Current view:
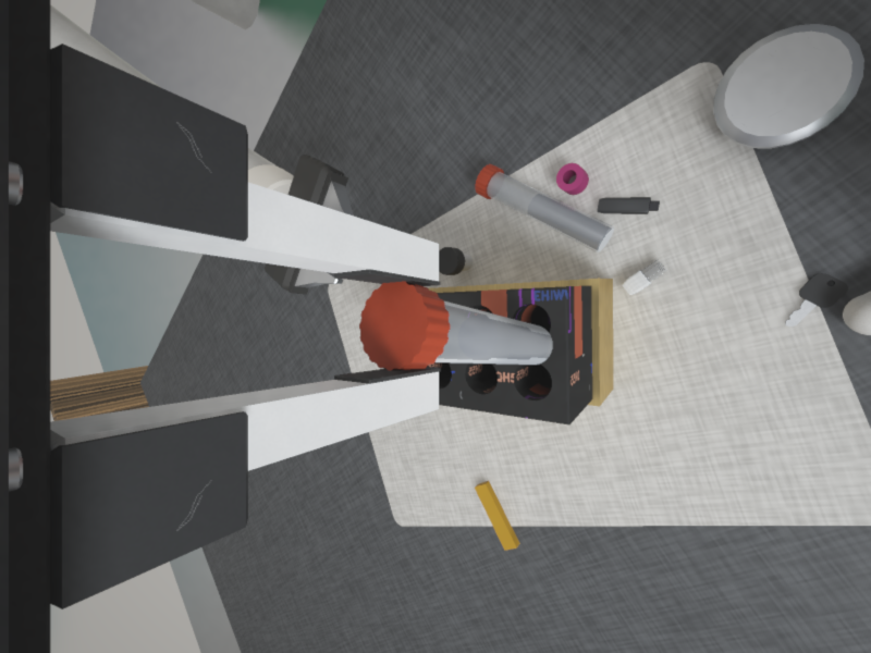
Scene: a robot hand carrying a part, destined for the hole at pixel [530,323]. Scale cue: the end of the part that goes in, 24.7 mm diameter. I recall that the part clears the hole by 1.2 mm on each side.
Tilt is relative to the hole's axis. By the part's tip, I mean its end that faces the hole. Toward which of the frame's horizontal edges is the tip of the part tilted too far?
Toward the bottom edge

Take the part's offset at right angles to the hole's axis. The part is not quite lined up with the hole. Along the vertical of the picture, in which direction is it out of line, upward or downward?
Downward

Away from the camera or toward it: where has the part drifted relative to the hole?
Toward it

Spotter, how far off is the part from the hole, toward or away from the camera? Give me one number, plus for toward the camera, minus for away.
+3.4 mm
